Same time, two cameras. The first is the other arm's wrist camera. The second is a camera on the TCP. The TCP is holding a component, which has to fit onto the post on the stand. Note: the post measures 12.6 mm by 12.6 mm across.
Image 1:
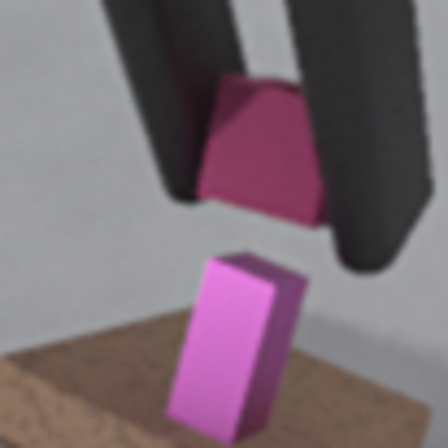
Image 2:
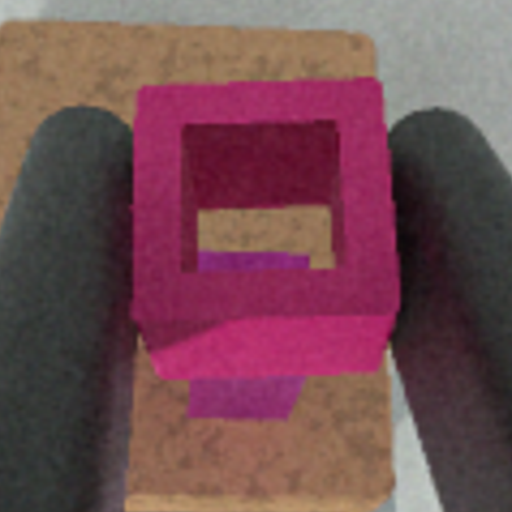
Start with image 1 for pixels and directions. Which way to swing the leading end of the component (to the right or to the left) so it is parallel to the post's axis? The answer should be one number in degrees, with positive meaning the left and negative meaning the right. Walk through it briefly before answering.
Leading end at (283,208)
10 mm back along its center line: (295,147)
If it were straight, that would be at (300,148)
The difference has a component of 5.0 px to the left
At about 6.29 px/mm, that's 5.0 / 6.29 = 0.8 mm
Its tail end leans asin(0.8 / 10) = 5° that way, so its leading end points to the right
Final answer: 5
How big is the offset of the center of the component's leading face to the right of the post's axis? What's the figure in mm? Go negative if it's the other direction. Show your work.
Leading end at (283,208), post at (260,267)
Gap along the axis ≈ 10.6 mm
Pushed straight on, it lands at (266,269)
Its miss has a component of 5.8 px to the right
Scale that way ≈ 6.18 px/mm
Offset = 5.8 / 6.18 = 0.9 mm
Final answer: 0.9
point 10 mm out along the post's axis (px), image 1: (276,209)
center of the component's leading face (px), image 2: (265,270)
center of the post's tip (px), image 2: (251,307)
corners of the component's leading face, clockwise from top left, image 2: (158,176), (367,169), (382,373), (156,380)
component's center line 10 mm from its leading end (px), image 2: (263,234)
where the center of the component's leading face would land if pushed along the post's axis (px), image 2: (258,302)
